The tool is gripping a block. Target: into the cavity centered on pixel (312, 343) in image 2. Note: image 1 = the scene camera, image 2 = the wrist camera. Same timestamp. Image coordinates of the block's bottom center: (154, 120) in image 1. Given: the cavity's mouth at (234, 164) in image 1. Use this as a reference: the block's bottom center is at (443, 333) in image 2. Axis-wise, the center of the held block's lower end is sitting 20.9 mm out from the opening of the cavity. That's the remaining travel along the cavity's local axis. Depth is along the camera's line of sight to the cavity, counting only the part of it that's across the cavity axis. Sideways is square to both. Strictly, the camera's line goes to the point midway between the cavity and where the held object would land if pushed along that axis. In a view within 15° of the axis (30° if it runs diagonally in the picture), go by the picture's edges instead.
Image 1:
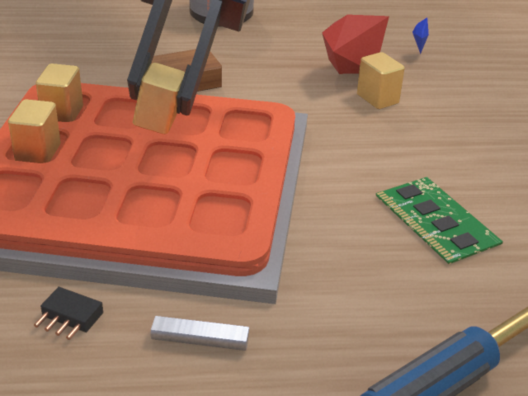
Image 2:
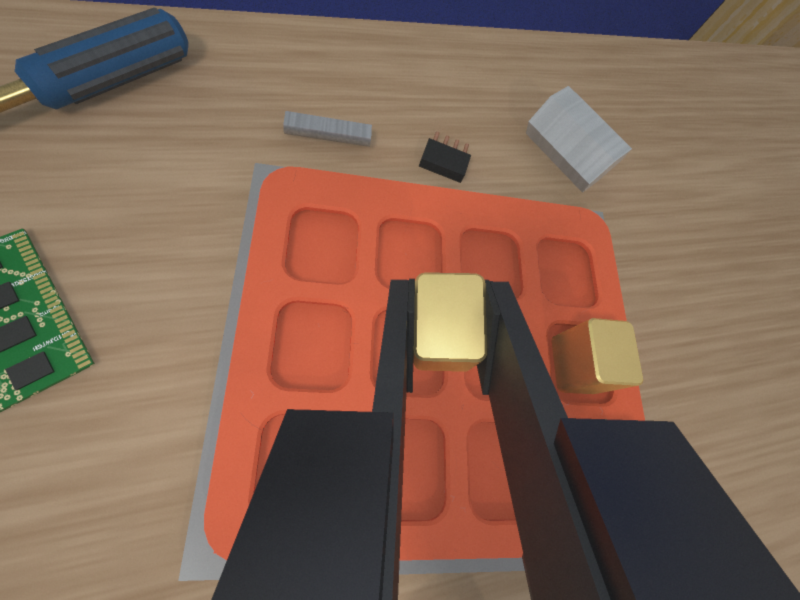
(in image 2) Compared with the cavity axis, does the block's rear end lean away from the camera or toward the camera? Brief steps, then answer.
If it were straight, the block would be seen about 23° from end-on
It's seen about 12° from end-on
Its rear end leans 23 - 12 = 11° toward the camera, so its bottom points away from the camera
Final answer: Toward

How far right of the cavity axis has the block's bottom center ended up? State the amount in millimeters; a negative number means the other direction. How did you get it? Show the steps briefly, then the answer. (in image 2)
Bottom at (443, 333), cavity at (312, 343)
Gap along the axis ≈ 20.9 mm
Pushed straight in, it lands at (425, 350)
Its miss has a component of 102.4 px right
Scale that way ≈ 2.96 px/mm
Offset = 102.4 / 2.96 = 34.6 mm
Final answer: 34.6
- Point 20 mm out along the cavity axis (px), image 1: (234, 129)
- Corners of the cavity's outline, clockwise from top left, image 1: (214, 145), (263, 150), (255, 185), (202, 179)
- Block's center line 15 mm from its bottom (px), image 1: (160, 92)
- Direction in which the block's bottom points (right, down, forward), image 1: [-0.27, 0.80, 0.53]
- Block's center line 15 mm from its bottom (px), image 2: (447, 323)
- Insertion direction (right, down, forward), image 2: [-0.19, 0.34, 0.92]
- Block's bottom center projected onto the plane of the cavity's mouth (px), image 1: (156, 156)

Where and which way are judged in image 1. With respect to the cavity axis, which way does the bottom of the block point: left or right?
Left
